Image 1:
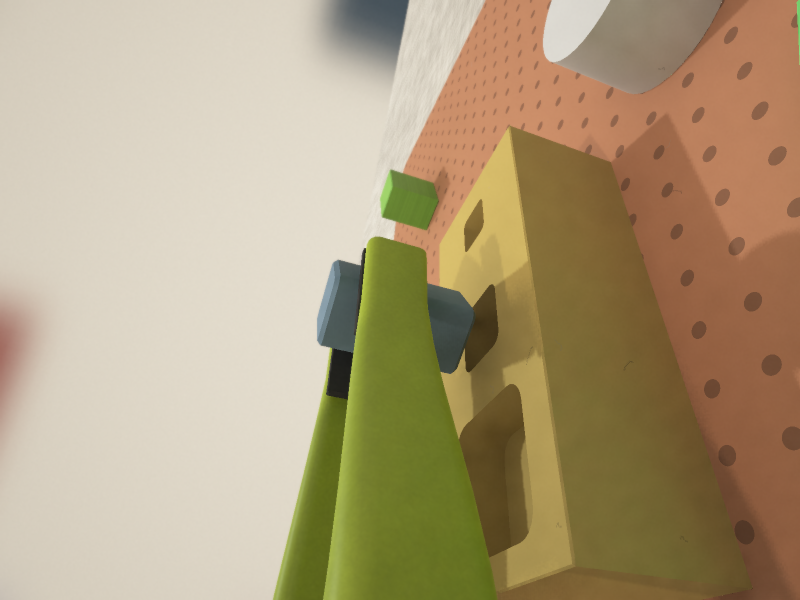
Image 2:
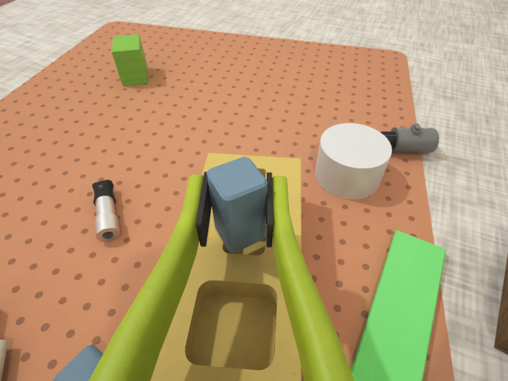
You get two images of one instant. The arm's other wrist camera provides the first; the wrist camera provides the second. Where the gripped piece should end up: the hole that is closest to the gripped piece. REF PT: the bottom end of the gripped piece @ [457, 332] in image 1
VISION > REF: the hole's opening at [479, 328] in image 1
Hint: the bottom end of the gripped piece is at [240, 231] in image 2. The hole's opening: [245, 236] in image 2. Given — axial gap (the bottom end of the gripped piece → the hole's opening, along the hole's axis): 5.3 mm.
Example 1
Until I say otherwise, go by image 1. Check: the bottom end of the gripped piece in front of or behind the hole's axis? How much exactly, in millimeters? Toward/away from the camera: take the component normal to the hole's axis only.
behind, 0.4 mm
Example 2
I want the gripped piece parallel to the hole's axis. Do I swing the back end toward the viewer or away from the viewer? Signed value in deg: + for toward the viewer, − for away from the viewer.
0
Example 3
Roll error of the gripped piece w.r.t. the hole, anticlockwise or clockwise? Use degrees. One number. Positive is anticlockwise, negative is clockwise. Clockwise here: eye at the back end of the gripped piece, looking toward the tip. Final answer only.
34
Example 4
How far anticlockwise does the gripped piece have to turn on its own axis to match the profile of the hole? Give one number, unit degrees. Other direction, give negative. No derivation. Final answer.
-34
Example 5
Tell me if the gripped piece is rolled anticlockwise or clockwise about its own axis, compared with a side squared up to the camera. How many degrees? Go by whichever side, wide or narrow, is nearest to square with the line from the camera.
clockwise, 18°
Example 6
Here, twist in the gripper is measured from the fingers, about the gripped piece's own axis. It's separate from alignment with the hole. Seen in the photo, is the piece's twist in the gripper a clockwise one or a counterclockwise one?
It's a counterclockwise twist.
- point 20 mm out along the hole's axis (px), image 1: [405, 309]
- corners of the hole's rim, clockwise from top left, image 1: [494, 279], [499, 339], [465, 376], [463, 319]
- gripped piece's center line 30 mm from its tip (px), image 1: [341, 304]
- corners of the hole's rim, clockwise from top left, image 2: [227, 218], [267, 221], [264, 255], [221, 252]
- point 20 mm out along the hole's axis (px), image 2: [243, 207]
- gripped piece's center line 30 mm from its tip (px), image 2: [237, 183]
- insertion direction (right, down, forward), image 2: [-0.01, 0.68, 0.73]
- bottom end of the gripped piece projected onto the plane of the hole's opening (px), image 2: [240, 239]
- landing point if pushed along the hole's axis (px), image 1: [477, 336]
